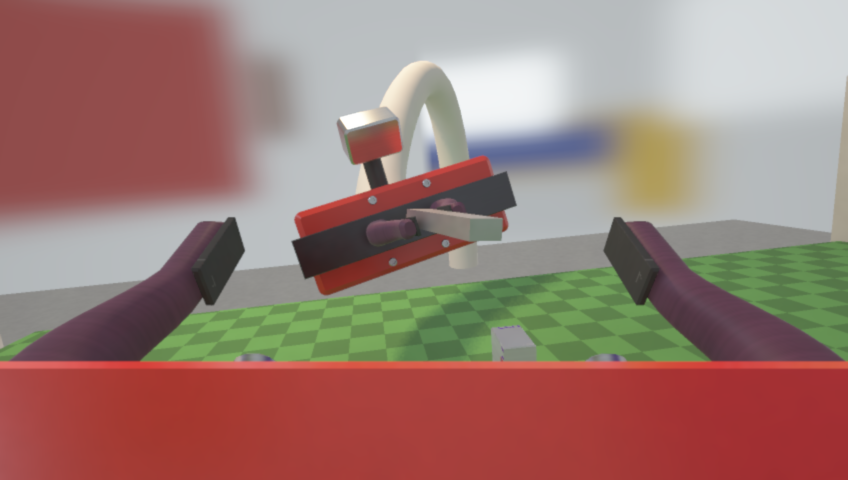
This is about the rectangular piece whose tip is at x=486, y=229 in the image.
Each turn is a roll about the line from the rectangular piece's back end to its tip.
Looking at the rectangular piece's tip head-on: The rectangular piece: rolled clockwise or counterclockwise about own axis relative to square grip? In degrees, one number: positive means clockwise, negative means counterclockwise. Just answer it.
+19
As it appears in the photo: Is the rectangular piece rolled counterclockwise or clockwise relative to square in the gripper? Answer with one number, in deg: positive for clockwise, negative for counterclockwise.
+19
